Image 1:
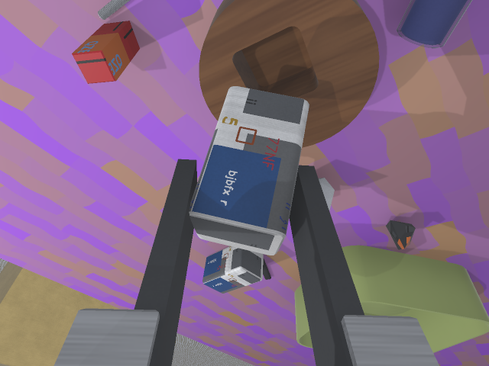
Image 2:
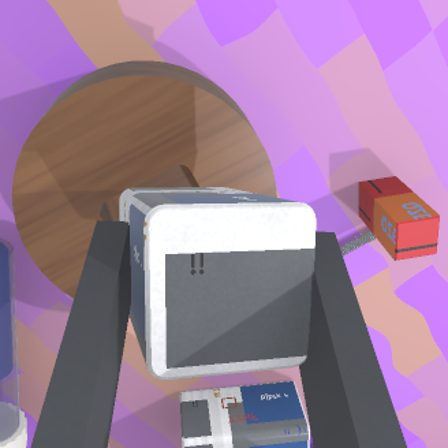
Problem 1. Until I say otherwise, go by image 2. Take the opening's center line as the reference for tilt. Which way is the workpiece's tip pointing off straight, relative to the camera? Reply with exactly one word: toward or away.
away
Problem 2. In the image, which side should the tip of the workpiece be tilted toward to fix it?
Right
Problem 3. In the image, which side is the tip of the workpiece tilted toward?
Left
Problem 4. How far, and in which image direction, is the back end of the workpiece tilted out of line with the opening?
9° to the right
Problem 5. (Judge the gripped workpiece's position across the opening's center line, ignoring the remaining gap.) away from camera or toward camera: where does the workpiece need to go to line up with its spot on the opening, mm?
away from camera, 7.2 mm
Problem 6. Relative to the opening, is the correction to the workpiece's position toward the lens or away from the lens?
Away from the lens
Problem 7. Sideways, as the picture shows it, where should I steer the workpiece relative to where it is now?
Further left
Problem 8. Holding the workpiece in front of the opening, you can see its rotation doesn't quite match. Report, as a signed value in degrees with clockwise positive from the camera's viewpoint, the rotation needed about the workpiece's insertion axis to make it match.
-30 degrees
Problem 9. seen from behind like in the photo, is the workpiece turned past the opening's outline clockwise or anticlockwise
clockwise
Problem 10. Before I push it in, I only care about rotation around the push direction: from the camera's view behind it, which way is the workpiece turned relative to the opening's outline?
Clockwise
